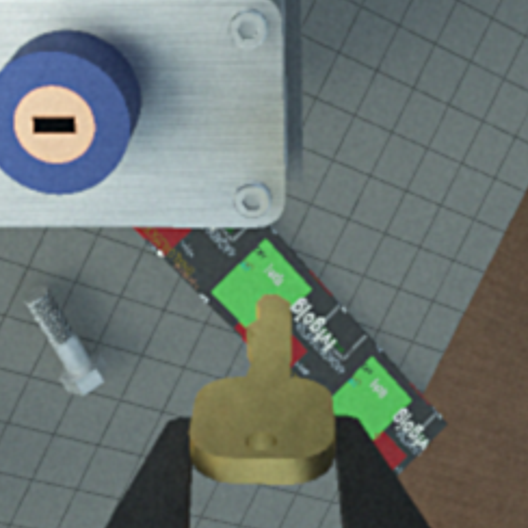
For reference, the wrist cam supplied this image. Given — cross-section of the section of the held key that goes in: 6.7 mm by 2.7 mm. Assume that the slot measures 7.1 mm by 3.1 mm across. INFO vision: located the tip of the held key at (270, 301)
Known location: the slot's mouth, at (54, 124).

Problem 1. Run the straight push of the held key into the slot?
No. Shift the held key 40.9 mm left and 17.4 mm closer to the camera. Then slide it straight in.
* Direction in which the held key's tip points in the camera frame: [0.07, -0.29, 0.95]
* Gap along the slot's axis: 3.9 mm
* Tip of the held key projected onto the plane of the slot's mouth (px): (271, 289)
